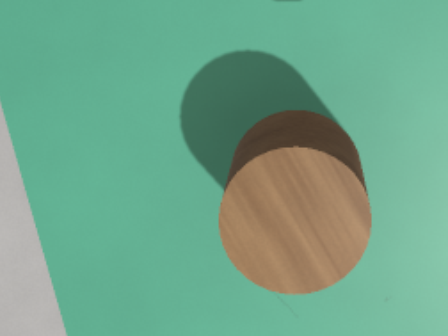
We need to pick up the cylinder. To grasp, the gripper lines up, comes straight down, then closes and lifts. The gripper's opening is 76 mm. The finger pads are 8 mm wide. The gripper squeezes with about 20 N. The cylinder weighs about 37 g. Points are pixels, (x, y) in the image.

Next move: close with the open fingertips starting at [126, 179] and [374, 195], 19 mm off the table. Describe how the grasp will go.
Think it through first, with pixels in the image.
Way in: clear.
The fingers overlap it by 24 mm from their tips.
Width at the pads: 42 mm
Once gripped, the pads press on it head-on.
Weight: about 37 g
Center of mass: [295, 195], 1 mm horizontally from the middle of where it's gripped
The pads can hold that.
Answer: It's held firmly, and lifts cleanly.
